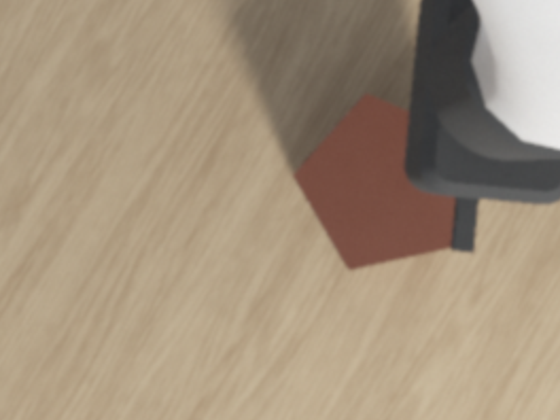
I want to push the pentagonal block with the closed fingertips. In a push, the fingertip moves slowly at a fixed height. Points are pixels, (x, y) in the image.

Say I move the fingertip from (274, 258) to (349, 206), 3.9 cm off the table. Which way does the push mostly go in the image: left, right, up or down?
right

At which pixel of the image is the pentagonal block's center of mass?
(382, 184)

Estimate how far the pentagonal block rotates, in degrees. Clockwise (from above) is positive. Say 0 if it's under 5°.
0
